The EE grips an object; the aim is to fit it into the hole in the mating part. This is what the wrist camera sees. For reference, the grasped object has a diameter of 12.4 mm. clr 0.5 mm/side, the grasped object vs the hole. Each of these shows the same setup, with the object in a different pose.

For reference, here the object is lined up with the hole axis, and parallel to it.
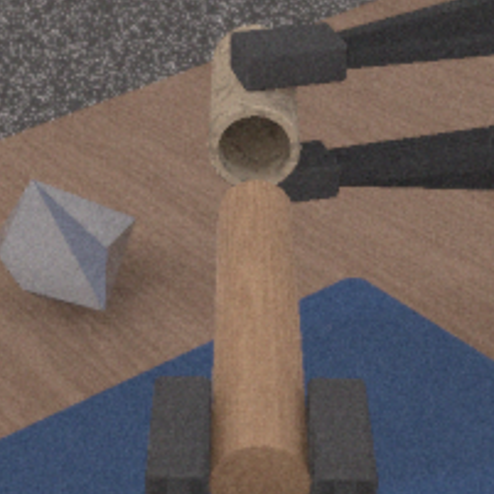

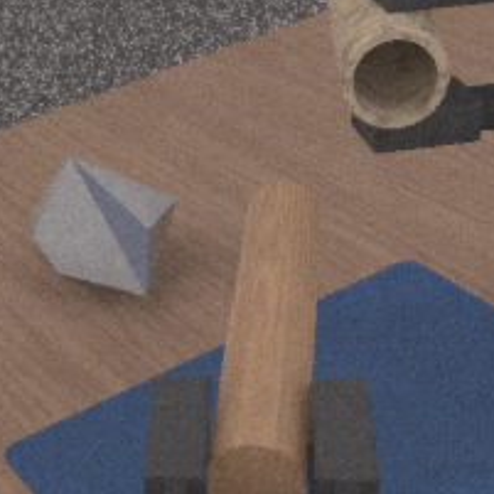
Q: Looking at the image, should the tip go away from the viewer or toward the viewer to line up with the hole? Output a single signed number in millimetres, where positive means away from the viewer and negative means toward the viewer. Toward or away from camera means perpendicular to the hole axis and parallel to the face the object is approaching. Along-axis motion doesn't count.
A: -19.2

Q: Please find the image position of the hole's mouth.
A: (395, 80)

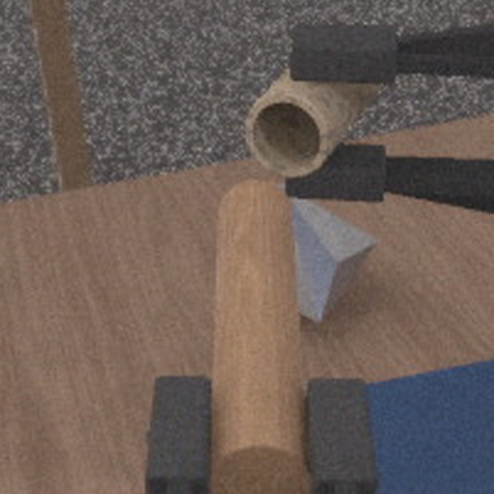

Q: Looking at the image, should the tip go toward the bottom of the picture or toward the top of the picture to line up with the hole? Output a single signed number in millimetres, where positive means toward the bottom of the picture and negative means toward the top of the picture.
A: -0.9

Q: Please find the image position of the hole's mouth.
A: (286, 136)

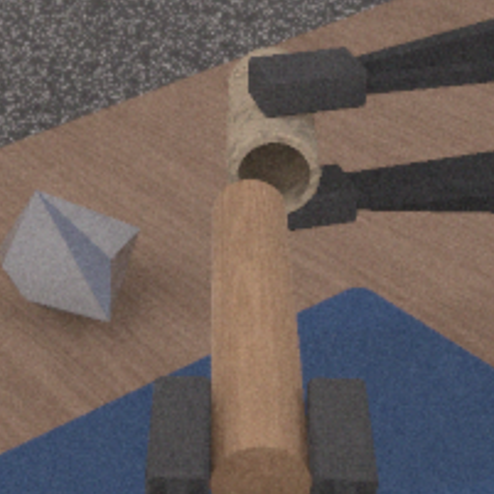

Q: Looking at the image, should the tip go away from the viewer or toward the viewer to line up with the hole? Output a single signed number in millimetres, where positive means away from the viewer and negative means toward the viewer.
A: 3.6

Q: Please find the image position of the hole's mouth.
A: (273, 176)

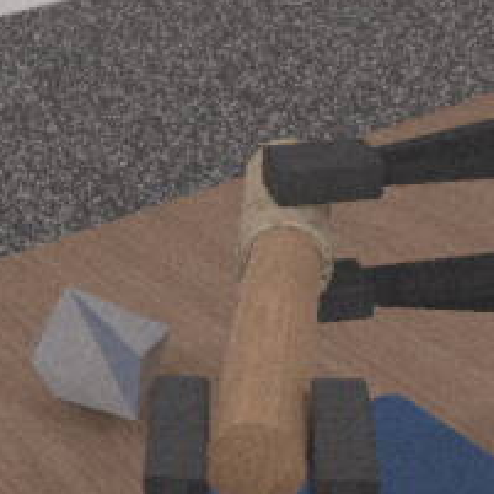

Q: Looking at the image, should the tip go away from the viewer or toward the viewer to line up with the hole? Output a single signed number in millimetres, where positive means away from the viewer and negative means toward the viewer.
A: 2.3

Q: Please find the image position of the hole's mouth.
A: (284, 267)

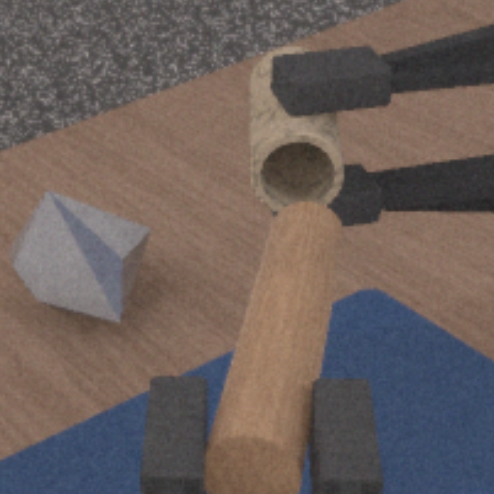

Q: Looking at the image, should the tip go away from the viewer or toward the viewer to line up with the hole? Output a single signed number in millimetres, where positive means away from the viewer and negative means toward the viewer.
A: -1.6

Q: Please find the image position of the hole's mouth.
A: (297, 175)

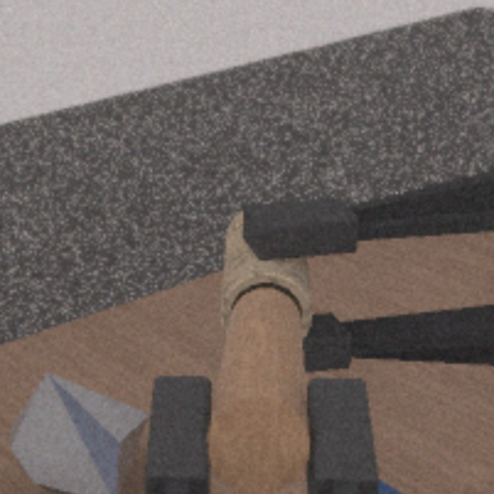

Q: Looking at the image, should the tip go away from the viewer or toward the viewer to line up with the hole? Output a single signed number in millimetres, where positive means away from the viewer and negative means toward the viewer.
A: 3.5

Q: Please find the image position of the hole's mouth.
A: (266, 316)

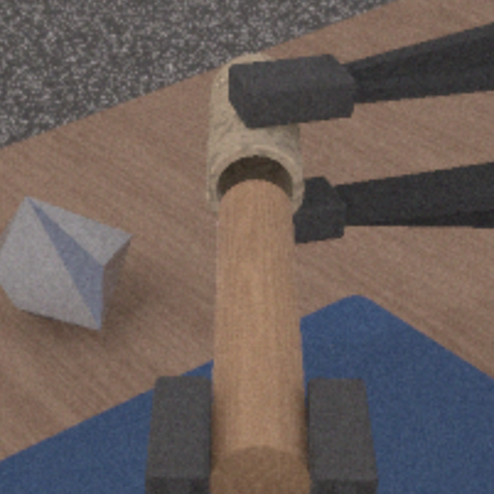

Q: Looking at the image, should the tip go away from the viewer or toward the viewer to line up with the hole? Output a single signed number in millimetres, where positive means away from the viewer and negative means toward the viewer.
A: -0.4

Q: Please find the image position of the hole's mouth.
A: (255, 190)
